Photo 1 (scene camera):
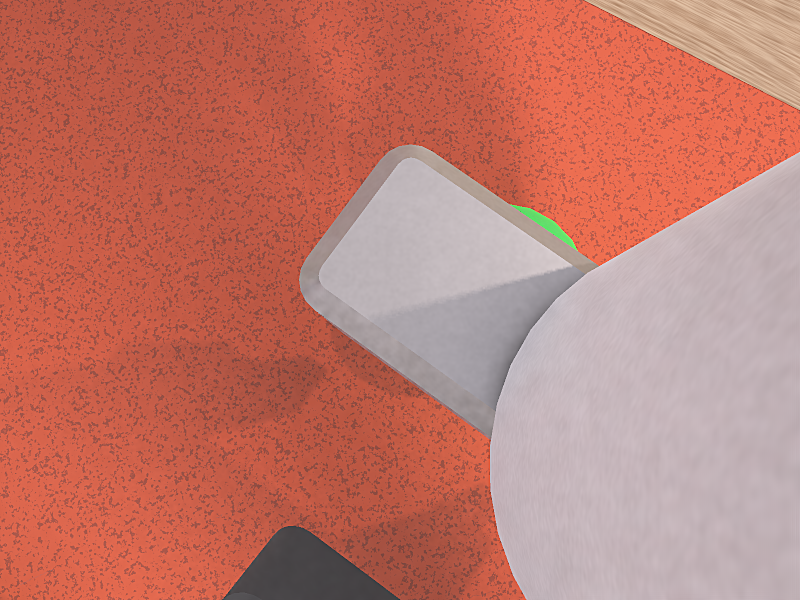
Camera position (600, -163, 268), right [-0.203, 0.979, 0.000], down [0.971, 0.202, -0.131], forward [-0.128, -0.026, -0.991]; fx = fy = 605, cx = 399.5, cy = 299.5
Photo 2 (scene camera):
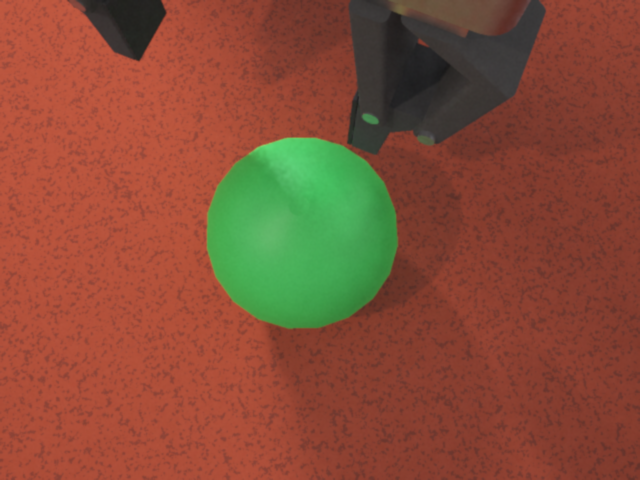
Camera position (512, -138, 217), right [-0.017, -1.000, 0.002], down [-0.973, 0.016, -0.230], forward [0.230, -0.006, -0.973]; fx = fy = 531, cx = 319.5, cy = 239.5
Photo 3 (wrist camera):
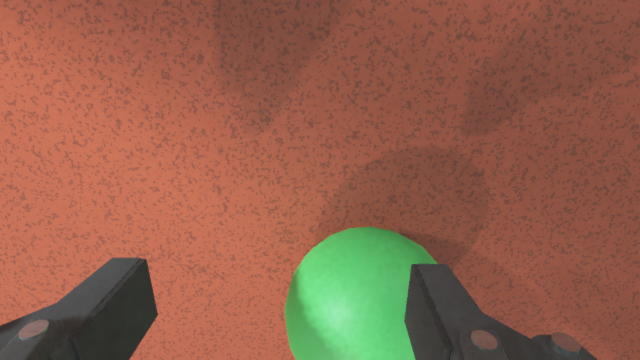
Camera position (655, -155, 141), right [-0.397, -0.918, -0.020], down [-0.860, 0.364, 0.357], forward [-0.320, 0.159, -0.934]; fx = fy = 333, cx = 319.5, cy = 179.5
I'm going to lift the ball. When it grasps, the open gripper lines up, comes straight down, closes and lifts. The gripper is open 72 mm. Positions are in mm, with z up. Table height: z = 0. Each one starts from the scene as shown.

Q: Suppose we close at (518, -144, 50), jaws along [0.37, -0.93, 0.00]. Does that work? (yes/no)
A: no

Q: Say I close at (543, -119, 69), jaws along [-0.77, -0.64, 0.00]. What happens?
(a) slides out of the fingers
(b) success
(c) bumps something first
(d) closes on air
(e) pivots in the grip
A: d
